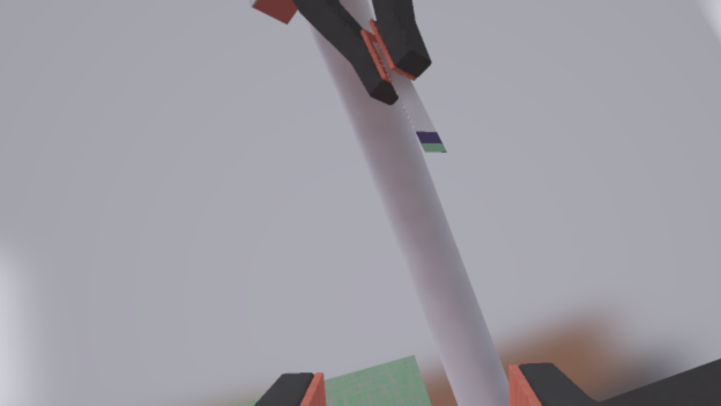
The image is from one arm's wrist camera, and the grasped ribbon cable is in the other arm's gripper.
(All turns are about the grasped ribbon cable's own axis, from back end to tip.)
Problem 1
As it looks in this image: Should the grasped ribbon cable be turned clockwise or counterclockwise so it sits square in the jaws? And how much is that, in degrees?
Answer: clockwise, 18°
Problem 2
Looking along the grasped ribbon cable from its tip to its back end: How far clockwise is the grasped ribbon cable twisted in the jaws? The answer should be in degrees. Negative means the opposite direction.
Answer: -18
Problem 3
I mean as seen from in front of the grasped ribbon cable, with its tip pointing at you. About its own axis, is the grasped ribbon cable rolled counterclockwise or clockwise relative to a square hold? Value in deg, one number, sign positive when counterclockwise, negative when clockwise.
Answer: 18
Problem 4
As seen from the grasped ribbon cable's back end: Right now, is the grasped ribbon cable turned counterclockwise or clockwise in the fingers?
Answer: clockwise
